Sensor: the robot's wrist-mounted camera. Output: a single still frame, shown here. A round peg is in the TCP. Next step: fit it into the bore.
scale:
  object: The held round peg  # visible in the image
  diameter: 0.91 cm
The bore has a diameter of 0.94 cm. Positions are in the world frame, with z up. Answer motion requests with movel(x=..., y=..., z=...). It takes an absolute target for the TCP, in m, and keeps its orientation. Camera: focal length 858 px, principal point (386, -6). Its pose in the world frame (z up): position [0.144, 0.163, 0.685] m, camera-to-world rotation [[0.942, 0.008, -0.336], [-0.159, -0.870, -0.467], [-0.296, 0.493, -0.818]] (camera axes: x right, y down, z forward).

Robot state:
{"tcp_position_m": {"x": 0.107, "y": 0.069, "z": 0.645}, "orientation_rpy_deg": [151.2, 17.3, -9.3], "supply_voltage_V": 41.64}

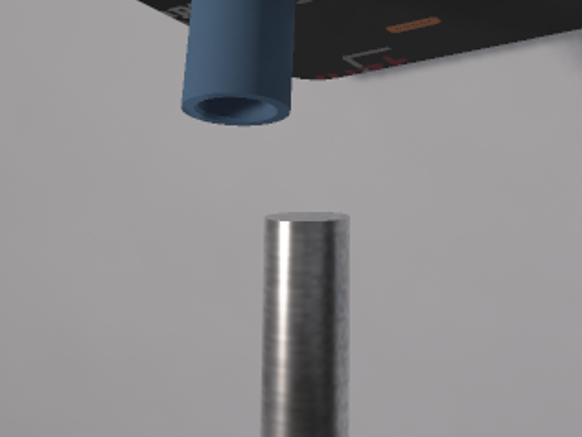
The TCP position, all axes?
{"x": 0.107, "y": 0.069, "z": 0.645}
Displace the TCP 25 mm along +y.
movel(x=0.107, y=0.094, z=0.645)
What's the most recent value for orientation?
[151.2, 17.3, -9.3]
